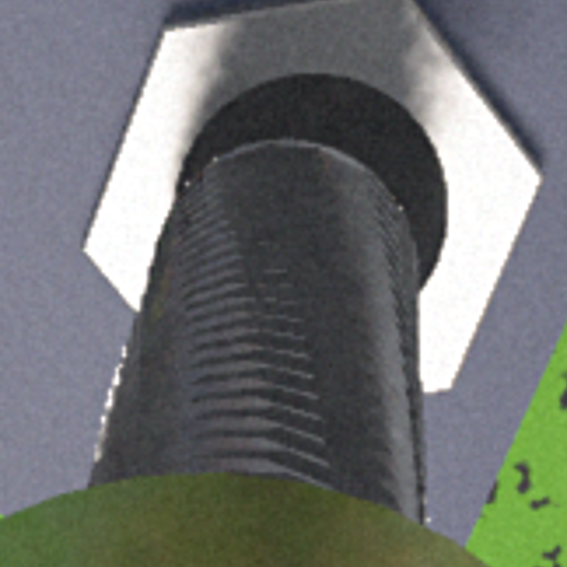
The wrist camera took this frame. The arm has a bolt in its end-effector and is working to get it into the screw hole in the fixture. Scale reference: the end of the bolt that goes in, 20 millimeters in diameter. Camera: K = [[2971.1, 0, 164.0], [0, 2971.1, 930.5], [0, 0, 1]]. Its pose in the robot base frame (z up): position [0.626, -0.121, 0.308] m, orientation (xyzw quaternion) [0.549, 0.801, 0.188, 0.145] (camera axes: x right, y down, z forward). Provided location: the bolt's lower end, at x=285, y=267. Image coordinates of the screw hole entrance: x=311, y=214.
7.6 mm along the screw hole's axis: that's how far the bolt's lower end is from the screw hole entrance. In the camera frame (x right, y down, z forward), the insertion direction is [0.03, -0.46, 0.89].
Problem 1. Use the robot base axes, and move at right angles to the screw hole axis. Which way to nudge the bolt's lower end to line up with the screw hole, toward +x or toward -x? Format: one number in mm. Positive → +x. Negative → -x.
-3
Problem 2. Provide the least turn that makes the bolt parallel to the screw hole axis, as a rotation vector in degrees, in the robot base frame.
[-2, 0, 0]
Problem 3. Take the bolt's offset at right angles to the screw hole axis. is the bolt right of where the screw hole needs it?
no
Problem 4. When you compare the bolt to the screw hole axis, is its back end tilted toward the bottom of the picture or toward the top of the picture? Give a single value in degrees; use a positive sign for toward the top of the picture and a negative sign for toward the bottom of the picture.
0
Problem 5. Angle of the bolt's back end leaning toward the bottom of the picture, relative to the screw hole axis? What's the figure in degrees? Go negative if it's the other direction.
0
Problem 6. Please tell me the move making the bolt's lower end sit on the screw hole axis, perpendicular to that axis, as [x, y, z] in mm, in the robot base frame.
[-2.7, 1.2, 0.0]
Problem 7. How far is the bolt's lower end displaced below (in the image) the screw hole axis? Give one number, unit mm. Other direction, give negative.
2
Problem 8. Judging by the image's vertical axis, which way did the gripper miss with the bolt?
Down
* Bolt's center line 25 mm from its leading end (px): x=274, y=362
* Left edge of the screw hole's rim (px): x=172, y=213
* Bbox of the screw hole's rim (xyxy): [172, 73, 450, 349]
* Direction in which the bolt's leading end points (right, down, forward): [0.07, -0.45, 0.89]
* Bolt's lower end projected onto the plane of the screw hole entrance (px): x=284, y=241
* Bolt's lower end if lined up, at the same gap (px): x=313, y=239
